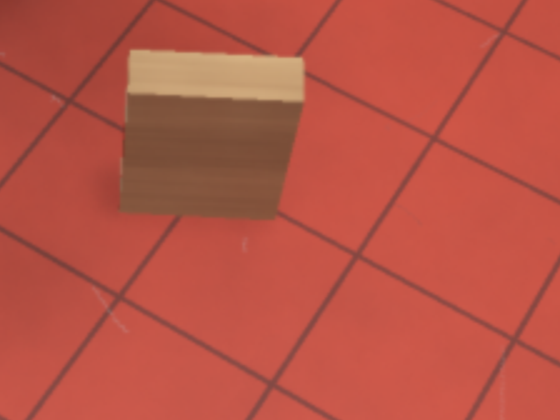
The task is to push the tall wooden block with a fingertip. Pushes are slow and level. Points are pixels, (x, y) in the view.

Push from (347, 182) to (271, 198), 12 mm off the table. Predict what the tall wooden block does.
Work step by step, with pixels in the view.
In the view, it goes mostly left.
The center of mass is at (206, 139). Projected to the push's height, it's at (200, 175).
The push's line passes below the center of mass.
Pushing left, below the center of mass, turns it clockwise.
Answer: It slides, and turns clockwise by about 15° (seen from above).
